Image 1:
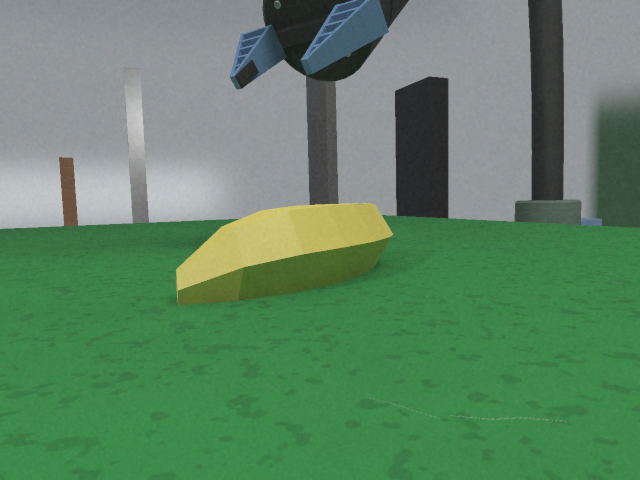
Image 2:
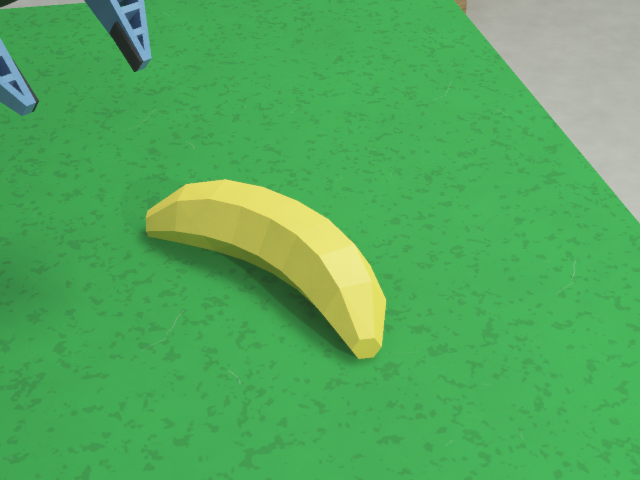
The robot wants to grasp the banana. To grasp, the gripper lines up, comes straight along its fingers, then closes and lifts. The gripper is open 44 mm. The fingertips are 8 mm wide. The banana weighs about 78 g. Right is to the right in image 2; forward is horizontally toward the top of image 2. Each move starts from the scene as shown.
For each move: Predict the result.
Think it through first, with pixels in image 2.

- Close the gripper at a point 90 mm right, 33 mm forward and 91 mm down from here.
Open fingertips: [291, 252] and [358, 212]
Their height above the table: 9 mm
Way in: a finger hits the banana at [242, 189].
Answer: A finger hits the banana on the way in.

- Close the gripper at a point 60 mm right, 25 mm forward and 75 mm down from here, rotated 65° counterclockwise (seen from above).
Open fingertips: [244, 187] and [274, 241]
Their height above the table: 25 mm
Way in: a finger hits the banana at [222, 184].
Answer: A finger hits the banana on the way in.

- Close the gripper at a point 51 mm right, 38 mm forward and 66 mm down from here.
Open fingertips: [203, 198] and [277, 160]
Their height above the table: 35 mm
Way in: clear.
Between the pads: nothing. They close 3 mm to the side of it.
Answer: The fingers miss it, and close on air.
